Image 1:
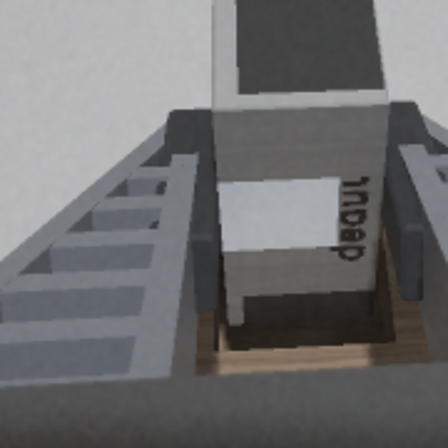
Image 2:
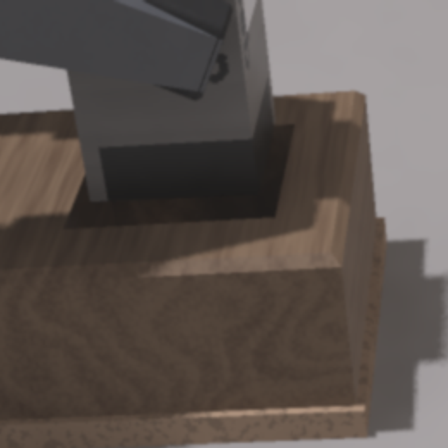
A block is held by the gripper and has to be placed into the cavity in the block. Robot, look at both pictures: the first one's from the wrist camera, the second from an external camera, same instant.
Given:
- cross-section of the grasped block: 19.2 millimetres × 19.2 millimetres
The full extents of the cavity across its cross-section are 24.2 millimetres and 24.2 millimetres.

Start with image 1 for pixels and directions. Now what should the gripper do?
It's lined up and straight, so guide it straight in.
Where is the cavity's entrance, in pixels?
(301, 271)
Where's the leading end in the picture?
(297, 262)
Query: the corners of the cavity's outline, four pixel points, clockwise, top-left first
(214, 206), (378, 199), (396, 342), (214, 352)
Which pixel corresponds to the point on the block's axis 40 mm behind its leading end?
(297, 59)
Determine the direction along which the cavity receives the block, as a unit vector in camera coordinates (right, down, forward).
[-0.03, 0.69, 0.72]
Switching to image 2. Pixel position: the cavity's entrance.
(182, 174)
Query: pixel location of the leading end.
(186, 161)
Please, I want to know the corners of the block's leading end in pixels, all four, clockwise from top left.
(119, 131), (275, 122), (259, 195), (90, 204)
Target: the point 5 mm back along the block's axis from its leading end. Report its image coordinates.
(180, 121)
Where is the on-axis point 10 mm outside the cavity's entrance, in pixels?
(170, 94)
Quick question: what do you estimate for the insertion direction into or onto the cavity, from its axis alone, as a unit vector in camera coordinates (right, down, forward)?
[0.11, 0.80, 0.59]
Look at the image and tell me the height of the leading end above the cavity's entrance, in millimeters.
1.4 mm
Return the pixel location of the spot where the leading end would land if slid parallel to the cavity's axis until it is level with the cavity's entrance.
(187, 172)
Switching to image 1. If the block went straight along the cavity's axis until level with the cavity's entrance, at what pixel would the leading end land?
(297, 268)
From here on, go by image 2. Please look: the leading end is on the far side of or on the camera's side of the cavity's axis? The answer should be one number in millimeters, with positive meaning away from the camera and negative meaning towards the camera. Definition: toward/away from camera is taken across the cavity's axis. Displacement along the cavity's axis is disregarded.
0.4
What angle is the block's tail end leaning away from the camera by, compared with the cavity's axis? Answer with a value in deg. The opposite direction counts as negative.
0
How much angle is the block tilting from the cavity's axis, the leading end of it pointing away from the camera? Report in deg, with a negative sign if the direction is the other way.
0
